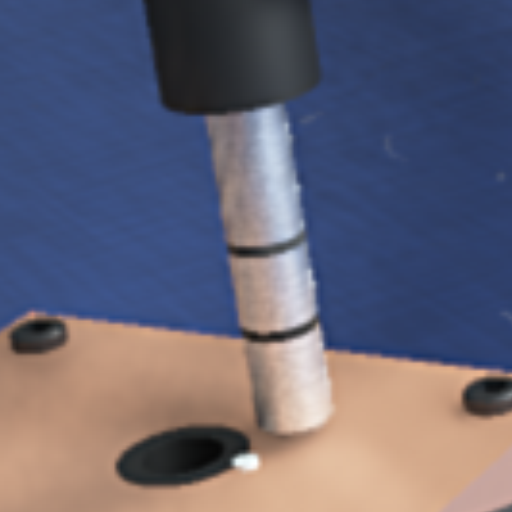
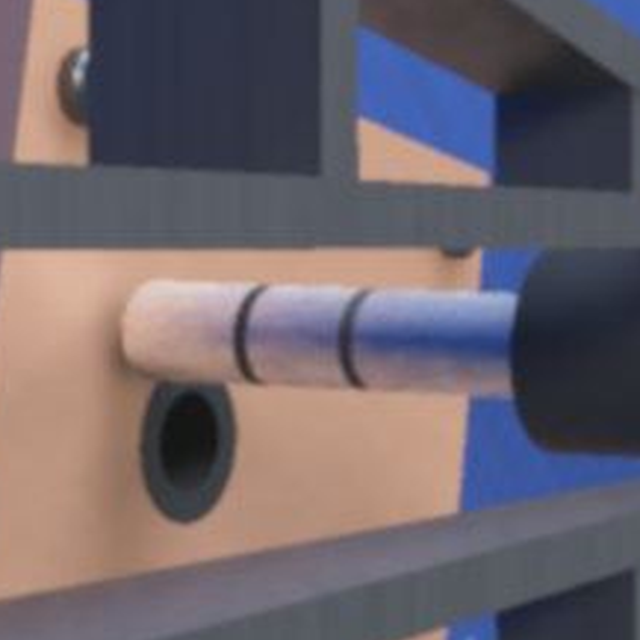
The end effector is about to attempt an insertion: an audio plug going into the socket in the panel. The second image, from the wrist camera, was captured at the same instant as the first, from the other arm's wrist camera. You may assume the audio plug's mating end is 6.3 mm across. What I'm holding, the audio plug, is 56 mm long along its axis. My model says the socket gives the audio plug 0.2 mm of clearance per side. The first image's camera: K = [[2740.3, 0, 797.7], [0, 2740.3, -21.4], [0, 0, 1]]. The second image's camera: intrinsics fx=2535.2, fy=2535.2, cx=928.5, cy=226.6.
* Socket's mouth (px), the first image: (183, 455)
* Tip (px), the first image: (296, 426)
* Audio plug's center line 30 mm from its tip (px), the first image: (241, 88)
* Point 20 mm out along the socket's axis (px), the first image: (148, 231)
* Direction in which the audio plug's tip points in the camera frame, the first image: [0.10, 0.95, 0.28]
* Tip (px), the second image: (140, 330)
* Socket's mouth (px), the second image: (189, 441)
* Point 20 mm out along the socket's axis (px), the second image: (456, 450)
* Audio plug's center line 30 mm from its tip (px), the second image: (559, 348)
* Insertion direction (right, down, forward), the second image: [-0.95, 0.00, 0.31]
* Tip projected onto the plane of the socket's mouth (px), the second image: (138, 330)
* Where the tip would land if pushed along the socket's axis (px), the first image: (296, 428)

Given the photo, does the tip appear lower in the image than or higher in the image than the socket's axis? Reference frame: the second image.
Higher

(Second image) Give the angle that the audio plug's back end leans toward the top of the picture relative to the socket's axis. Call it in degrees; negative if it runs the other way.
-1

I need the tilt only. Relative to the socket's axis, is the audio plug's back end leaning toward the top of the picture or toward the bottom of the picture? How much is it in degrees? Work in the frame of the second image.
Down, 1 degree

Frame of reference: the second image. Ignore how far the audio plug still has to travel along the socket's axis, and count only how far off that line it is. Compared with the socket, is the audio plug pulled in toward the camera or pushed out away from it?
Pulled in

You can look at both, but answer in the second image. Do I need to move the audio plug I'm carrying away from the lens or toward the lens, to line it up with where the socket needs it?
I need to move it away from the lens.
